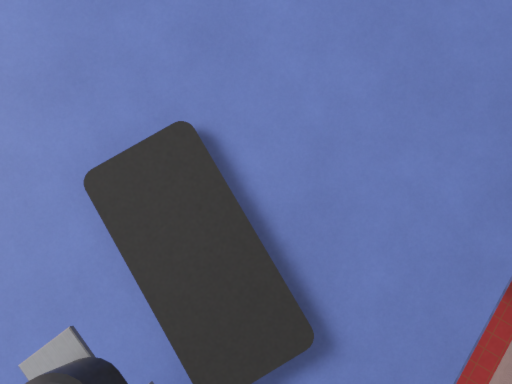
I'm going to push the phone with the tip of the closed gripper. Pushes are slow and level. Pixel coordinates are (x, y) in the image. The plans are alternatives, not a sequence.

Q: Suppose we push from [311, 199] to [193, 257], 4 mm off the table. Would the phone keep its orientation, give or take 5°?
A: Yes.

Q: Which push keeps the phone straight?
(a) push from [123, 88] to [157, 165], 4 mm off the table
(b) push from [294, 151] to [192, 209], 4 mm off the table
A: (a)

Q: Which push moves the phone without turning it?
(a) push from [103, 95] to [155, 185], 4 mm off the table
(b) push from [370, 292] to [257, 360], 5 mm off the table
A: (a)
